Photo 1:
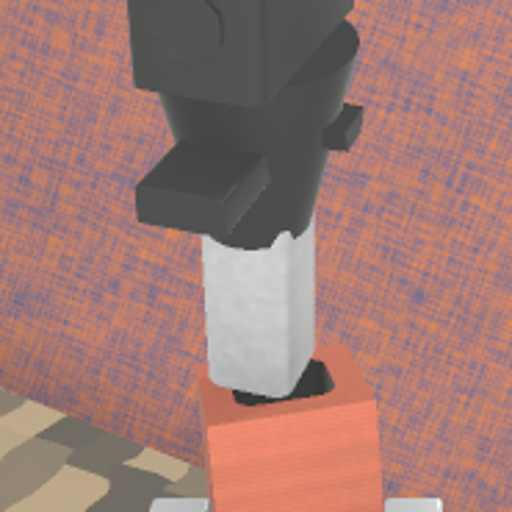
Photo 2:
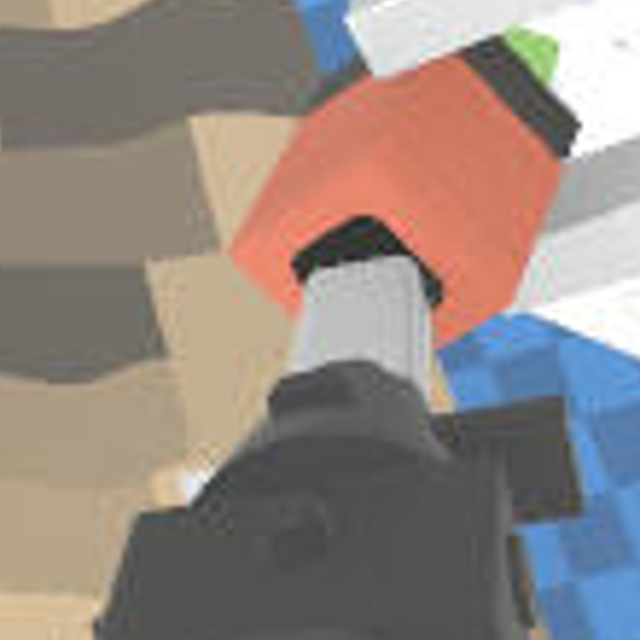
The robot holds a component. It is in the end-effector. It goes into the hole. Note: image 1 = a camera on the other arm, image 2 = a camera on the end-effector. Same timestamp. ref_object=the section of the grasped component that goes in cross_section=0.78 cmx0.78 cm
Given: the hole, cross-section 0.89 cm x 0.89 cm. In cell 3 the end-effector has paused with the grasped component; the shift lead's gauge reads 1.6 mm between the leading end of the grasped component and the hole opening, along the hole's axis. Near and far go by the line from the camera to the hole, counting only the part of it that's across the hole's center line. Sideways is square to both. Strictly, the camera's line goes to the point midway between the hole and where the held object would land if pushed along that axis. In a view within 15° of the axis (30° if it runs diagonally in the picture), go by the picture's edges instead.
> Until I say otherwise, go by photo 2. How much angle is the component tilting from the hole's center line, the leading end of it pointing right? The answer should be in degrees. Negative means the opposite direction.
-7

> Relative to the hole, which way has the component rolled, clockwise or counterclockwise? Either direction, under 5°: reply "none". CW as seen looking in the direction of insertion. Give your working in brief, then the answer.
Across its leading end, its midline runs from (315, 320) to (427, 301)
Matched to the hole, that would run from (329, 344) to (413, 277)
So it's rolled about 30° clockwise
=> Clockwise

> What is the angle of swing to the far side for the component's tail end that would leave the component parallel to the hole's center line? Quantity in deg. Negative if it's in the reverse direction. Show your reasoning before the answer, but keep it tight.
Leading end at (371, 310)
30 mm back along its center line: (334, 545)
If it were straight, that would be at (227, 625)
The difference has a component of 98.5 px to the near side
At about 11.65 px/mm, that's 98.5 / 11.65 = 8.5 mm
Its tail end leans asin(8.5 / 30) = 16° that way, so its leading end points to the far side
=> 16

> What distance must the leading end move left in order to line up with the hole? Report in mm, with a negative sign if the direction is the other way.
1.2

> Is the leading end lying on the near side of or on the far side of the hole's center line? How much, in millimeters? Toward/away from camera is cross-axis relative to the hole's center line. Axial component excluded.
1.1 mm to the far side

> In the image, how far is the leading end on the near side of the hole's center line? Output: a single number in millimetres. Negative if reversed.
-1.1
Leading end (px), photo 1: (262, 365)
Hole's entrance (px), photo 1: (281, 381)
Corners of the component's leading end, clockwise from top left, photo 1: (238, 331), (318, 348), (288, 402), (203, 384)
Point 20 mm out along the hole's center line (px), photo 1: (263, 164)
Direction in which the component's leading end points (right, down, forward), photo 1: [-0.05, 0.88, 0.48]
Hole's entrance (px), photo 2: (367, 279)
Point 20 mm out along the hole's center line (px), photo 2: (276, 473)
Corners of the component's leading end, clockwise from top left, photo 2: (302, 269), (415, 249), (439, 351), (328, 370)
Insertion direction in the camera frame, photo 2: [0.23, -0.55, 0.80]
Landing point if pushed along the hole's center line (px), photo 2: (377, 297)
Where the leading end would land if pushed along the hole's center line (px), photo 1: (263, 382)

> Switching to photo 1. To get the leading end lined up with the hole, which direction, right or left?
Right

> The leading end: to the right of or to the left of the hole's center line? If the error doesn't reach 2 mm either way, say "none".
none
